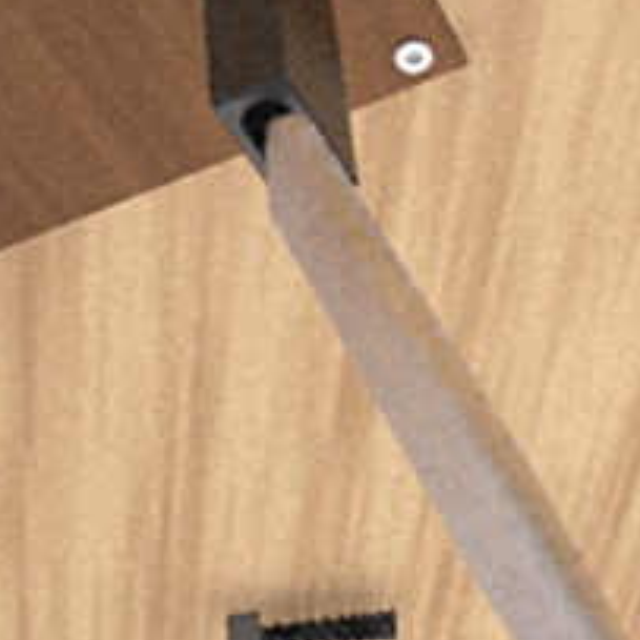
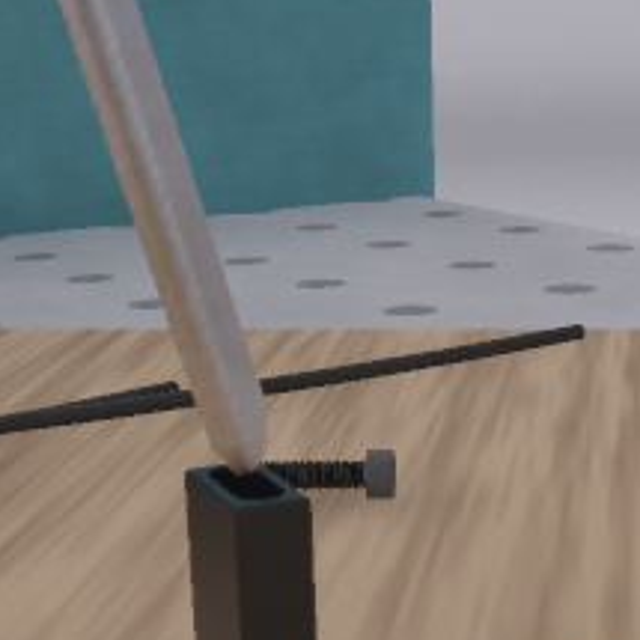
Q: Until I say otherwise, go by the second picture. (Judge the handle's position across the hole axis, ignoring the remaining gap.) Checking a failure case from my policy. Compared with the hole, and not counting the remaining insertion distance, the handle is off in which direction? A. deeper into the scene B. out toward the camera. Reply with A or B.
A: B

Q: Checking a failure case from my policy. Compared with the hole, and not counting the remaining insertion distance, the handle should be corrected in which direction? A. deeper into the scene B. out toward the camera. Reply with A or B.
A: A

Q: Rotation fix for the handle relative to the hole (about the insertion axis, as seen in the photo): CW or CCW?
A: CCW

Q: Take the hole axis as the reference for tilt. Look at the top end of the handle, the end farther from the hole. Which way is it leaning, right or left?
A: Left

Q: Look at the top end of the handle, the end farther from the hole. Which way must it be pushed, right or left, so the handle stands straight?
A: Right

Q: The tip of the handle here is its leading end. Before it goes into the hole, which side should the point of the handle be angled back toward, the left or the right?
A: It should be angled back toward the left.

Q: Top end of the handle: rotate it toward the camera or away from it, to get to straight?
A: Away

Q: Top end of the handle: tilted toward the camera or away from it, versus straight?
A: Toward

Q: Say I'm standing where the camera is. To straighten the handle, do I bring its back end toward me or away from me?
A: Away
